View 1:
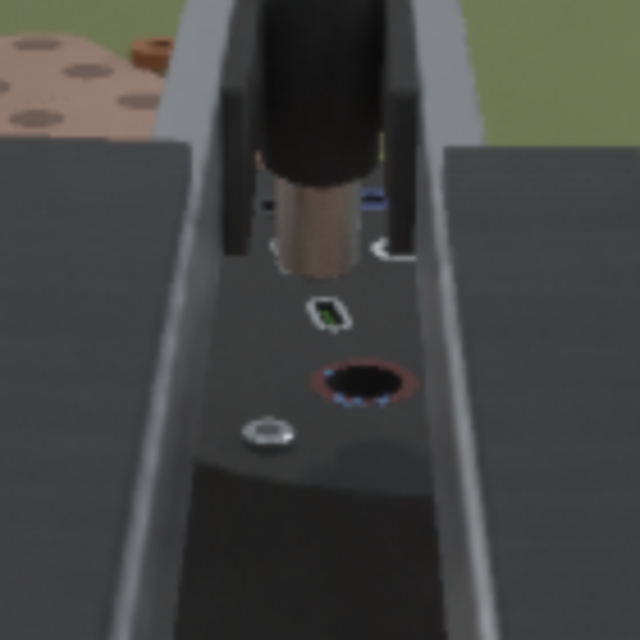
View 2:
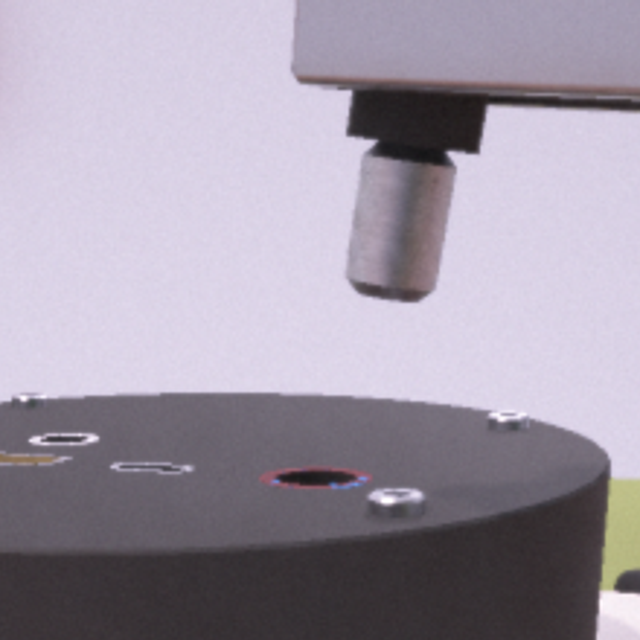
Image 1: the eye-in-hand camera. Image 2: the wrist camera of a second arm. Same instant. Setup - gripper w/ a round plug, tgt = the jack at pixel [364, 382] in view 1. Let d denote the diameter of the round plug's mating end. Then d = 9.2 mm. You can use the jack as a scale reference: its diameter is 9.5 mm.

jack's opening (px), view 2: [315, 478]
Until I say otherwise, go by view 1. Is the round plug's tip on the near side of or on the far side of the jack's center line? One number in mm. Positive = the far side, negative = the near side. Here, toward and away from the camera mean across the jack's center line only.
-11.9
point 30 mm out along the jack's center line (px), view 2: [316, 196]
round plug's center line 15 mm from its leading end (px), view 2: [414, 134]
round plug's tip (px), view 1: [317, 266]
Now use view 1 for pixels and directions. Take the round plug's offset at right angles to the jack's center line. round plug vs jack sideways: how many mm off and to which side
5.6 mm, left
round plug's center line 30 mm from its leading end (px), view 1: [324, 23]
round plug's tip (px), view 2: [387, 296]
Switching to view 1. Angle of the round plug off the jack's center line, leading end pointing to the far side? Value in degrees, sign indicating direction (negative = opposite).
9
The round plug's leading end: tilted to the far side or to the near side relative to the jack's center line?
far side
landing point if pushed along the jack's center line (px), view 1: [316, 426]
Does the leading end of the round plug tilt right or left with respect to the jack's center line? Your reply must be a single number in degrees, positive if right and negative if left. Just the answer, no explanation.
-1
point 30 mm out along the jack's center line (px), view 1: [367, 152]
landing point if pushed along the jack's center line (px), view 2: [383, 497]
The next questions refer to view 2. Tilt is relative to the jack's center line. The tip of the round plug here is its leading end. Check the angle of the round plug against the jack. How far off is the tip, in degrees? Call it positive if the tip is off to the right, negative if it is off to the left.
-8°
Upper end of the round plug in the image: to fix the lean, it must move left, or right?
left
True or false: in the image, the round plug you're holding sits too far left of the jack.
False
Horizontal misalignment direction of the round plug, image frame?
right
